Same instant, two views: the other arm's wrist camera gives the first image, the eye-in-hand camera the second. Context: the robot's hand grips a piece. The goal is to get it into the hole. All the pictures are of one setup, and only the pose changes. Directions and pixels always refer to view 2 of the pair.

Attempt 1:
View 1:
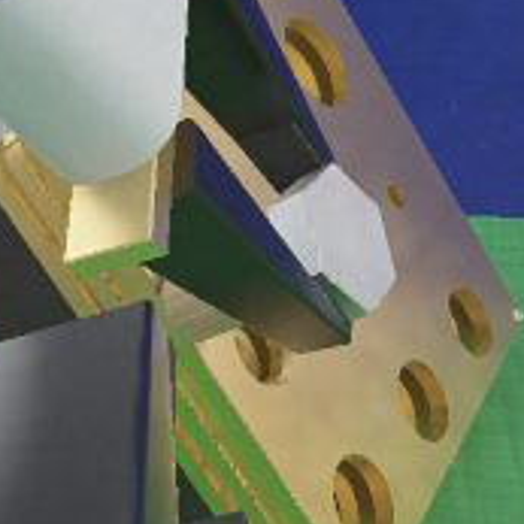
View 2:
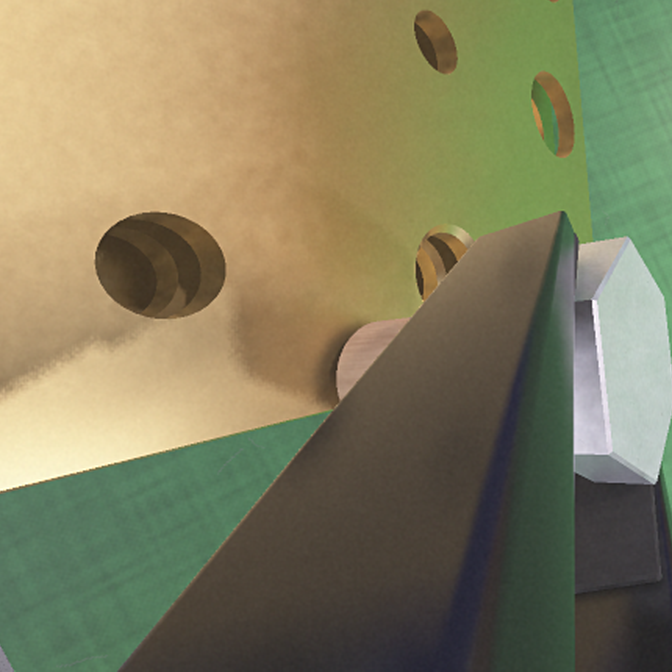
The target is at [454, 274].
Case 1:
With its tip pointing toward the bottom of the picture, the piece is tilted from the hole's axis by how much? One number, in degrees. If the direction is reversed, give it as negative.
1
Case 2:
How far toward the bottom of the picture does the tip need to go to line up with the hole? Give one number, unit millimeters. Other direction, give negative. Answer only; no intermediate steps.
-21.5
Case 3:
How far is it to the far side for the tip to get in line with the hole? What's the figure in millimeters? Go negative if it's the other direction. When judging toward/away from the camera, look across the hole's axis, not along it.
26.6

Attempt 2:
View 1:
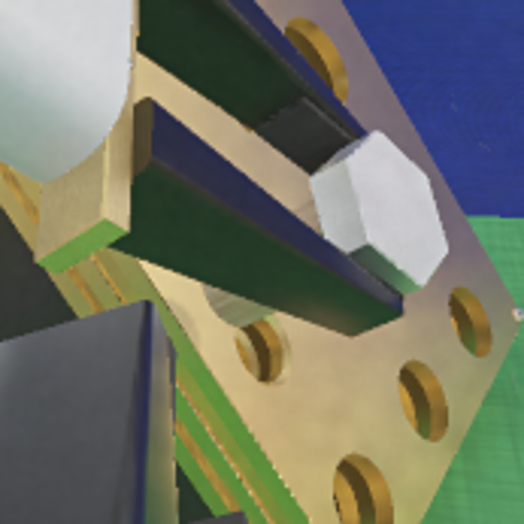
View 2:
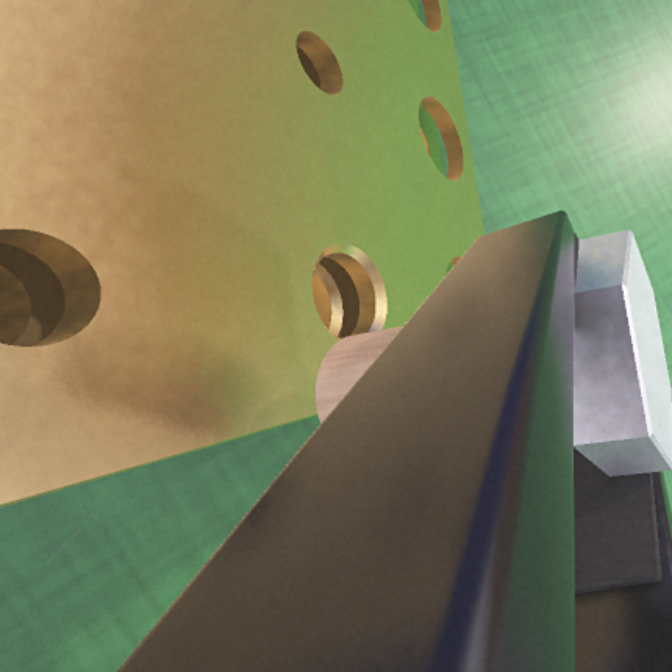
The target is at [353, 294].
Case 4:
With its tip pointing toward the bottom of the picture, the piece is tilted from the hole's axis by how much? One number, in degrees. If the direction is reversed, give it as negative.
0
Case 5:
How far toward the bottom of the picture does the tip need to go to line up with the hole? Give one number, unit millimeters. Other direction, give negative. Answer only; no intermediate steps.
-21.4
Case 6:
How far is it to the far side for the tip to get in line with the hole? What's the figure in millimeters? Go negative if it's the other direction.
27.3

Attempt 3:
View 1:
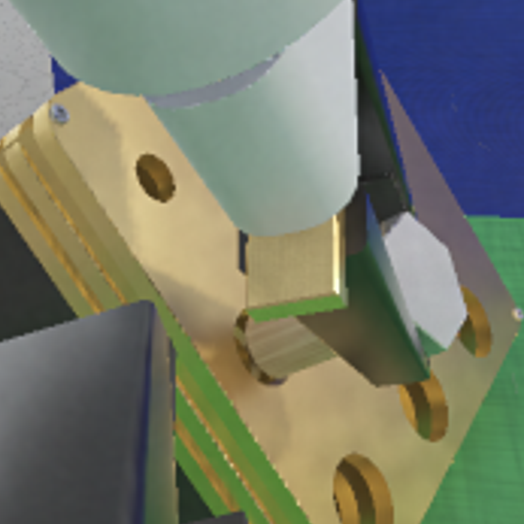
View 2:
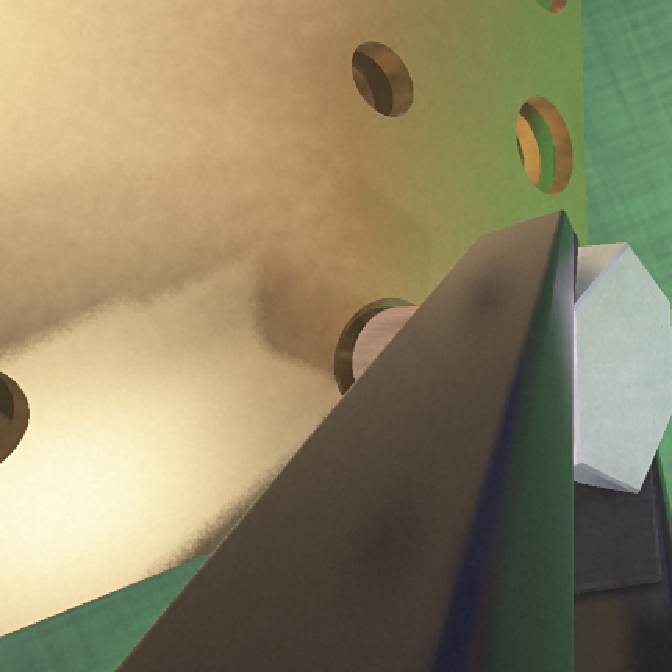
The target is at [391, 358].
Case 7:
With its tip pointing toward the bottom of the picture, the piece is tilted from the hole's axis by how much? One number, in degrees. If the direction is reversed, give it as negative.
1
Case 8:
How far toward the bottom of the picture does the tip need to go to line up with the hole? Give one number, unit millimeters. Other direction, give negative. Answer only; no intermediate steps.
0.0
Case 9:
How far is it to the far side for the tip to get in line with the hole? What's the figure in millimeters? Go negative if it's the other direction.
0.0

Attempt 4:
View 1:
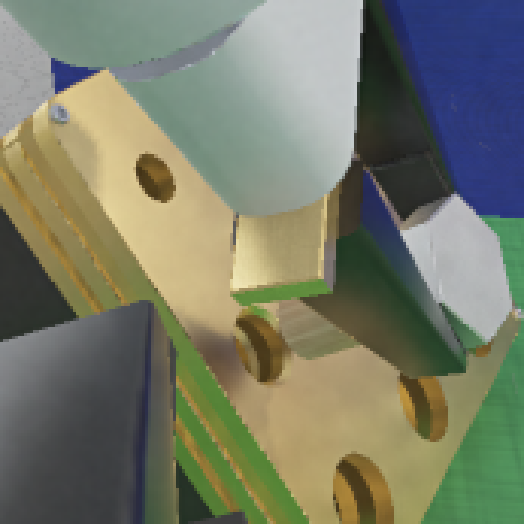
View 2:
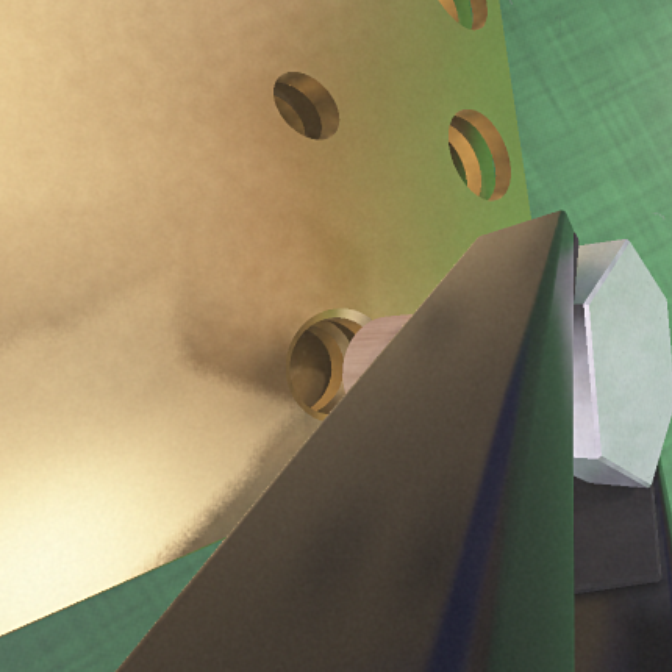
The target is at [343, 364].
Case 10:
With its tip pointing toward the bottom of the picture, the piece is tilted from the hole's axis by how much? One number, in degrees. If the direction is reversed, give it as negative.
-3
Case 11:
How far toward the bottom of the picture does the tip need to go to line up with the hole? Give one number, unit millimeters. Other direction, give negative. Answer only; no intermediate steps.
-2.1
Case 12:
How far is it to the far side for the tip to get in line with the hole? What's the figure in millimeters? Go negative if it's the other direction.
2.3

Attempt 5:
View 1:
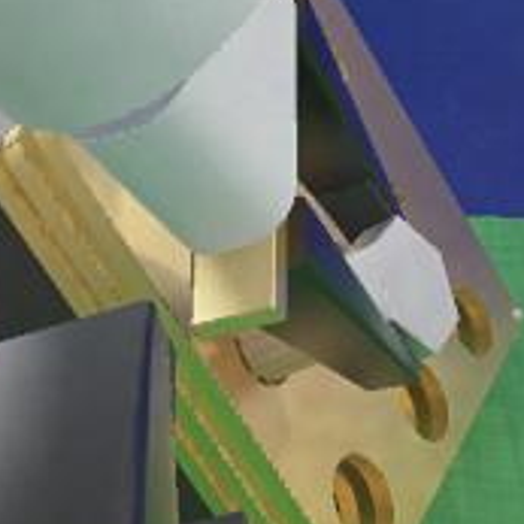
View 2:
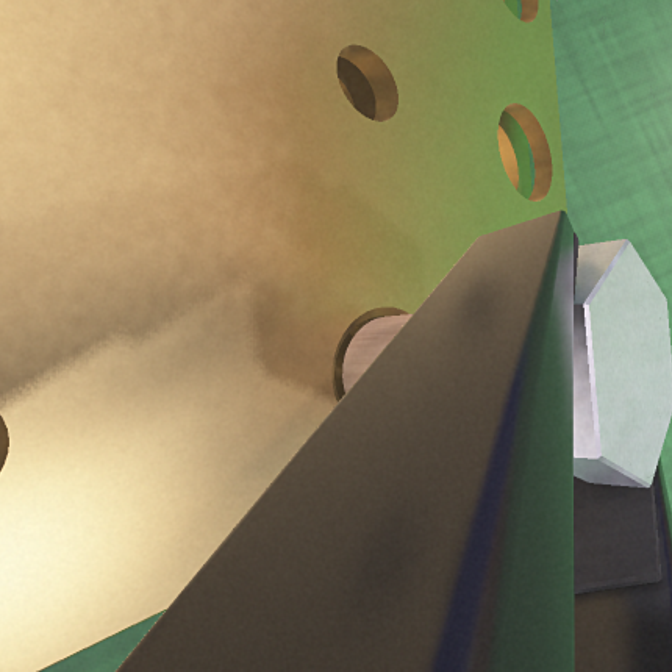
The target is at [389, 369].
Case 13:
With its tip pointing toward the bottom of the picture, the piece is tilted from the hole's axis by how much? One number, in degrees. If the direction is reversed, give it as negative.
0
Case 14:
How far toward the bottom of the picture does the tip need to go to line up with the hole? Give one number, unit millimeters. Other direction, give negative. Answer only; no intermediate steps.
0.0
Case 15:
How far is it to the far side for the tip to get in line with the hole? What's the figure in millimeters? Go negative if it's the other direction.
0.0
